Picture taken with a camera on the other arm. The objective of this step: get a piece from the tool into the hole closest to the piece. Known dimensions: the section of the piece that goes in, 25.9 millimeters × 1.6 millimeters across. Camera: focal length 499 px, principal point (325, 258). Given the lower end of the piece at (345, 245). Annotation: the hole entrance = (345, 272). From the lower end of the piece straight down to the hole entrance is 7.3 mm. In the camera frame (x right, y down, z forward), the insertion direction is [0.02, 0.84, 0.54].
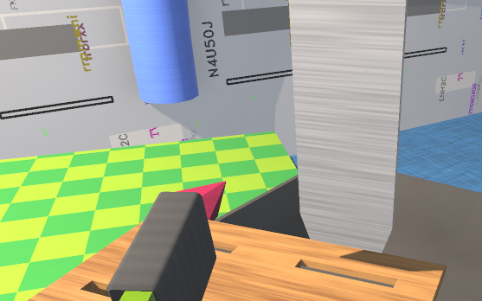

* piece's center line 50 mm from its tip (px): (346, 52)
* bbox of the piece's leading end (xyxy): [310, 238, 382, 253]
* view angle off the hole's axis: 56°
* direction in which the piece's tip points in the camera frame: [0.02, 0.84, 0.54]
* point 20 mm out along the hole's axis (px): (345, 208)
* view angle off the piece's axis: 59°
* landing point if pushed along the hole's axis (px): (345, 267)
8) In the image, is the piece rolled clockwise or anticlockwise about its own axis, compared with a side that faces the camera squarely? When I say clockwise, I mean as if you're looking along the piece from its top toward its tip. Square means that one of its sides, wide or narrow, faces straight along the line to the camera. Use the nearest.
clockwise
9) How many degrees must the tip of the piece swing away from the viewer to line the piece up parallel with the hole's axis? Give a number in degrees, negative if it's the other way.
0
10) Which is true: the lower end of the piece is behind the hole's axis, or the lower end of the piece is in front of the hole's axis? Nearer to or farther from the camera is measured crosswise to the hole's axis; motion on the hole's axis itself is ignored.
behind
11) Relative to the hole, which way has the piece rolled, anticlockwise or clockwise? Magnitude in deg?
0°
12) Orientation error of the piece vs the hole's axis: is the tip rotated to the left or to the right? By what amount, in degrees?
0°
